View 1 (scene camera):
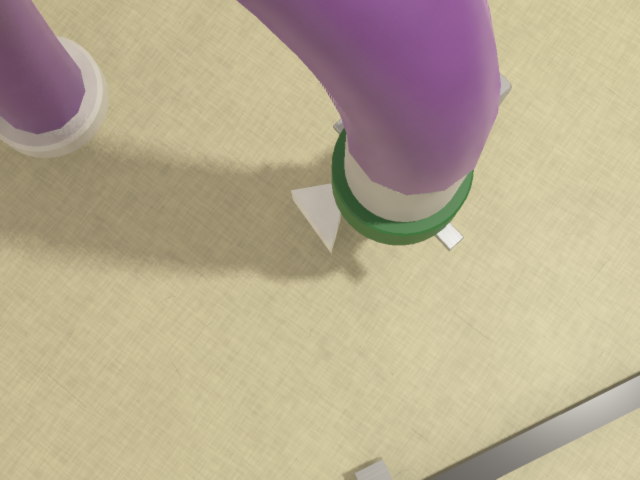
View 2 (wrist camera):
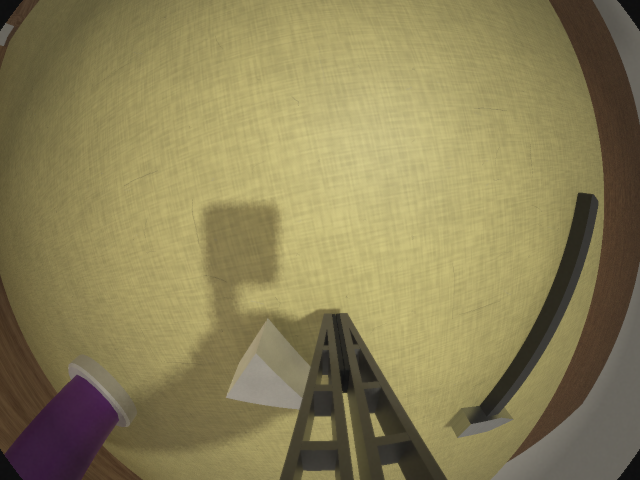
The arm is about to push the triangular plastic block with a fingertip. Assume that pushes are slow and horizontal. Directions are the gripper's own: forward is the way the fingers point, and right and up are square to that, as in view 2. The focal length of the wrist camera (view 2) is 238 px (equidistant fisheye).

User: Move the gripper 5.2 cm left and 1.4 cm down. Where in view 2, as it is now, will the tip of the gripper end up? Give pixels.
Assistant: (237, 343)

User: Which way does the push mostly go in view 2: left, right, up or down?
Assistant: left

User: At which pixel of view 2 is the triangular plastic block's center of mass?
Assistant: (270, 370)

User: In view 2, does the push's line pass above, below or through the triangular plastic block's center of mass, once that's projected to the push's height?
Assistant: Above it

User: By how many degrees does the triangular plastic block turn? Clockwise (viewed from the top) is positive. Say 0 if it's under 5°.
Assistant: -55
